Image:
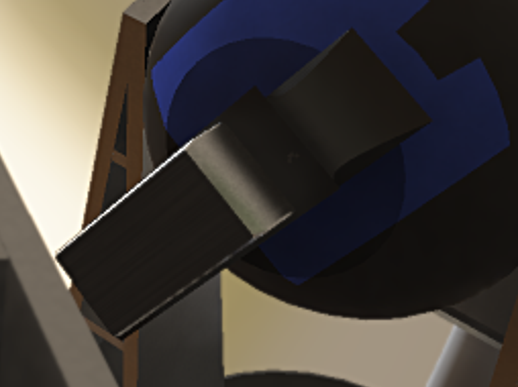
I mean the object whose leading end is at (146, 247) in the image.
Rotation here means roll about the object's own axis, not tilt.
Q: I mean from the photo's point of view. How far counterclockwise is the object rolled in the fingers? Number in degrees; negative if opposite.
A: -29.2
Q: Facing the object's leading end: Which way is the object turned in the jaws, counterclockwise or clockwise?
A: clockwise
